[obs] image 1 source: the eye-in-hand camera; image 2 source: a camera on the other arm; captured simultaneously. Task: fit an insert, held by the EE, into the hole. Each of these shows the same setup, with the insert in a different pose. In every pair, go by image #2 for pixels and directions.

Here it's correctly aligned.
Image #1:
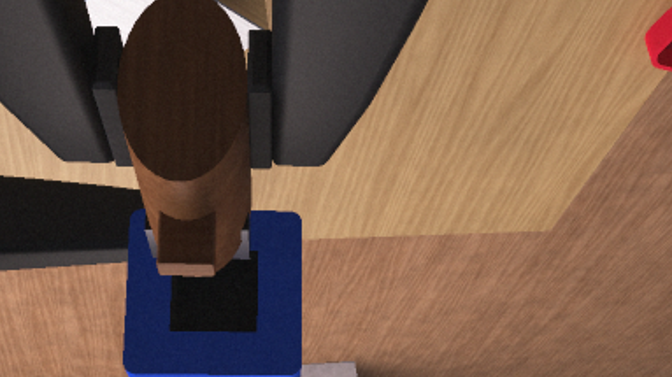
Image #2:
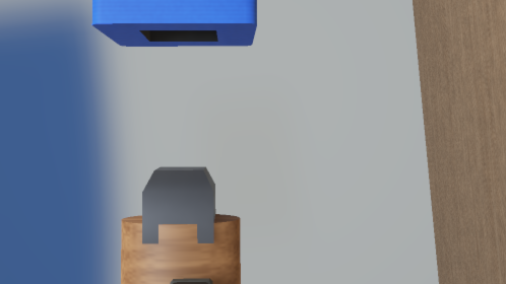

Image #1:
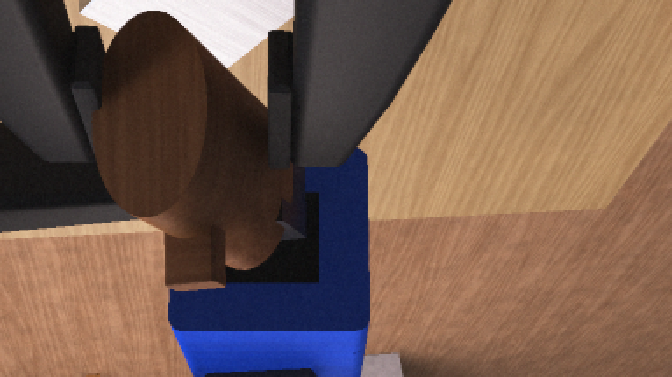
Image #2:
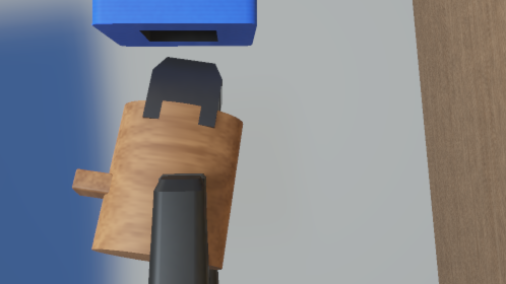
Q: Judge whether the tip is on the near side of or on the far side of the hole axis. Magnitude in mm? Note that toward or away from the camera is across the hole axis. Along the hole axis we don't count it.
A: far side, 0.1 mm

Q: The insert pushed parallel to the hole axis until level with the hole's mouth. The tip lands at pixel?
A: (192, 36)

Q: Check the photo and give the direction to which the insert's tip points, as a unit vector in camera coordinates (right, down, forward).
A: [0.14, -0.92, 0.38]

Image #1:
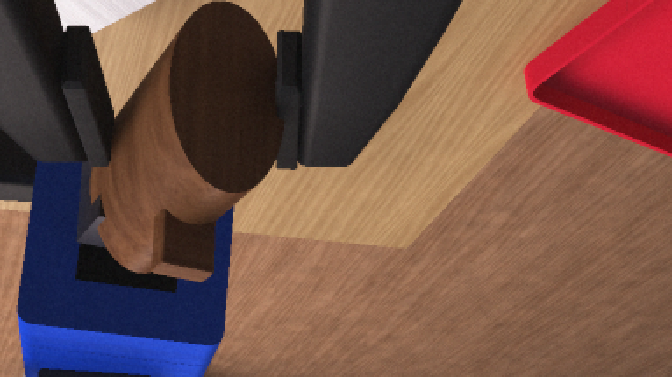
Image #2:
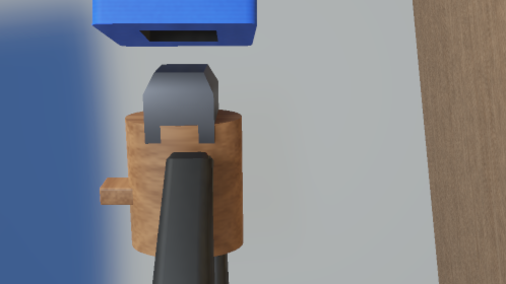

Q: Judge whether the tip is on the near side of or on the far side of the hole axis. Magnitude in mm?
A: near side, 2.0 mm

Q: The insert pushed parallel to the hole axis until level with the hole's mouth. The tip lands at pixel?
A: (181, 34)

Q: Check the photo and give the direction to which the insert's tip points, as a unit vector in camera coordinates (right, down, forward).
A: [-0.01, -0.98, -0.21]

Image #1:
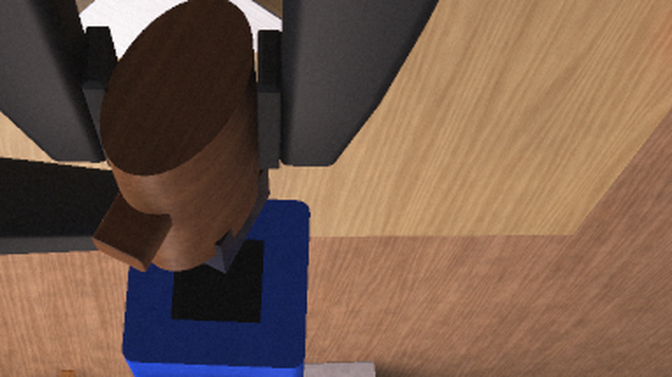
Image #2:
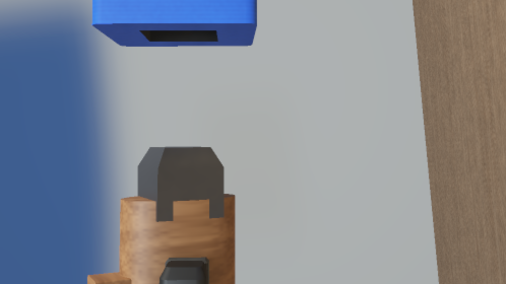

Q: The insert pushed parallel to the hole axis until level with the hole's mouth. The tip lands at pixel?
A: (180, 36)

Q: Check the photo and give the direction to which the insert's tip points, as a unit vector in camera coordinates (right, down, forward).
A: [0.00, -1.00, 0.08]
